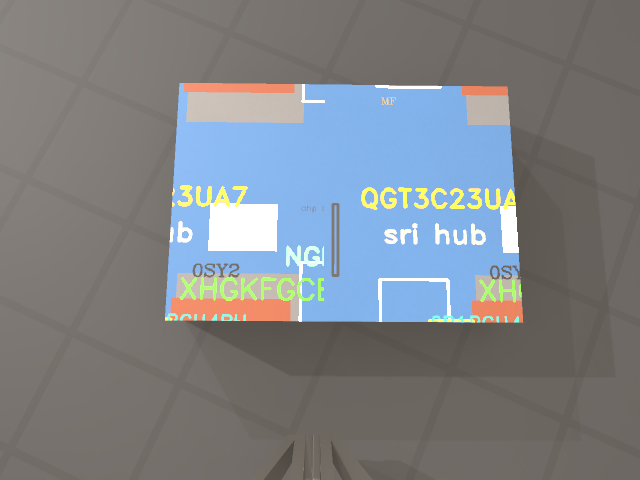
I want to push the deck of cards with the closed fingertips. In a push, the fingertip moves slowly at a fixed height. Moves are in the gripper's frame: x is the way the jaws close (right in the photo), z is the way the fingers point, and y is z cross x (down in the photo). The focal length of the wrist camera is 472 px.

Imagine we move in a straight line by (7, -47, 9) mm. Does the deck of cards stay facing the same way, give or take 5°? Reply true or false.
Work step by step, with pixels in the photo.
The push goes from (312, 443) to (341, 244).
In the photo, it goes mostly up.
The center of mass is at (342, 206).
The push's line passes through the center of mass.
Pushing up, through the center of mass, slides it with almost no turn.
Answer: true
